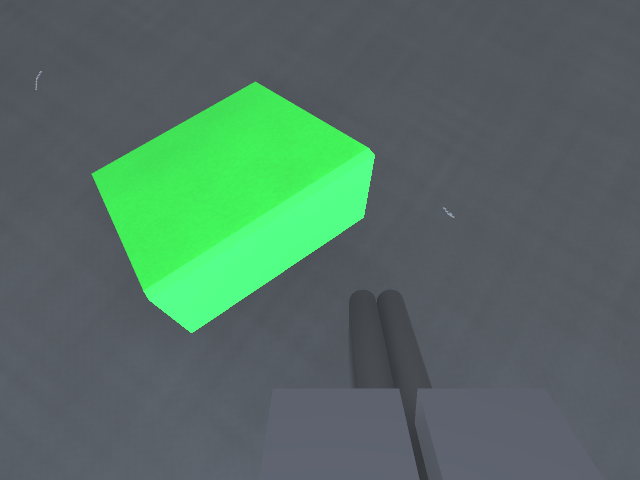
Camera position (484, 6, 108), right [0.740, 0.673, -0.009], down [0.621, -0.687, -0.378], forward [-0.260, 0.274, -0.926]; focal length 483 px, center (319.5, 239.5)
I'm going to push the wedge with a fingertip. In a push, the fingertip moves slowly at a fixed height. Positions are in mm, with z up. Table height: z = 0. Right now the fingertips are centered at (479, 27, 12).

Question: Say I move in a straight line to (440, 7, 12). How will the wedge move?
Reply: It slides, and turns clockwise by about 25° (seen from above).

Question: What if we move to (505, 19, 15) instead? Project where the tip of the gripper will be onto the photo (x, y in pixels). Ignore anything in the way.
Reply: (460, 459)

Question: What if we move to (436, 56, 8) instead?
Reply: (314, 133)

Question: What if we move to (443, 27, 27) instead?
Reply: (239, 191)

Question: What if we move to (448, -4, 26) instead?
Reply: (131, 330)

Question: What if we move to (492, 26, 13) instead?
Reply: (422, 382)
